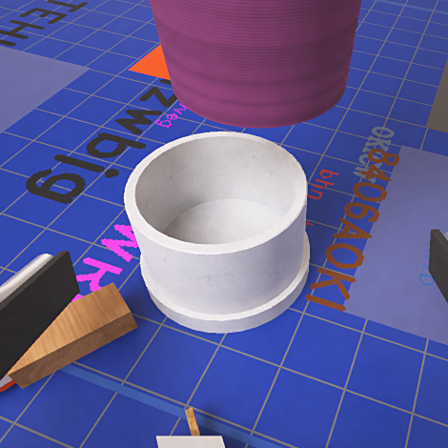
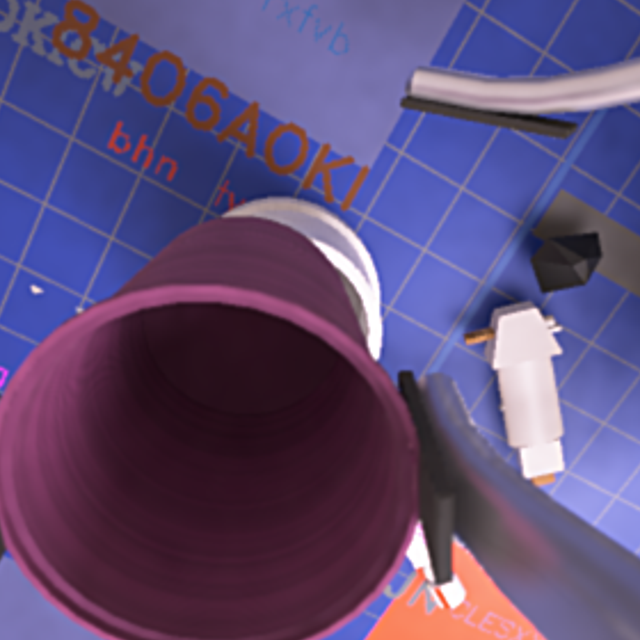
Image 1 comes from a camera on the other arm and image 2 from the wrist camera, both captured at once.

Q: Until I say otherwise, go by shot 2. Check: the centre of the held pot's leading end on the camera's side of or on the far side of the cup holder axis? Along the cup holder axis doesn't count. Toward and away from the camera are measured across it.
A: camera's side
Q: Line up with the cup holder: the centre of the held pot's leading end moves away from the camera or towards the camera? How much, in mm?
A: away, 13 mm
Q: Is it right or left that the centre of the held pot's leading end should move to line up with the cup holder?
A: right
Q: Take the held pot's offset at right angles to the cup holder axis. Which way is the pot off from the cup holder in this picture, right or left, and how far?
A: Left, 8 mm
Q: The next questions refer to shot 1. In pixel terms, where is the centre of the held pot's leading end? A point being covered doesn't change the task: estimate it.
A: (260, 77)
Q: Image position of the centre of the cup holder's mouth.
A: (217, 184)
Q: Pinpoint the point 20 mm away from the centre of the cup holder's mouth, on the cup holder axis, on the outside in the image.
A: (209, 125)
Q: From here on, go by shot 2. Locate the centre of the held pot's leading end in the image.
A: (245, 321)
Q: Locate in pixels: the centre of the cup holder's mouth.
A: (277, 336)
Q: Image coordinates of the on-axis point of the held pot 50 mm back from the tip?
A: (222, 427)
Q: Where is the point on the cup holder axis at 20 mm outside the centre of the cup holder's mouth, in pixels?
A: (274, 365)
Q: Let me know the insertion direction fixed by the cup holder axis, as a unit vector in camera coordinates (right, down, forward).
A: [-0.03, -0.39, 0.92]
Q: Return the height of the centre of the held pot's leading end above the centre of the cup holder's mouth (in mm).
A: 30 mm
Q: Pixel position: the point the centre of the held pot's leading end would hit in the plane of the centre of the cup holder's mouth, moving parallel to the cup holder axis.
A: (253, 282)
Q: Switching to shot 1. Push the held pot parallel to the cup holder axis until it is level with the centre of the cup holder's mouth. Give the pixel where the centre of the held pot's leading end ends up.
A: (263, 168)
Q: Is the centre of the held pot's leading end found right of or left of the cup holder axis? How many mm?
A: right, 14 mm
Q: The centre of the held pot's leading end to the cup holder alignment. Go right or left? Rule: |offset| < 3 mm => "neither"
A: left
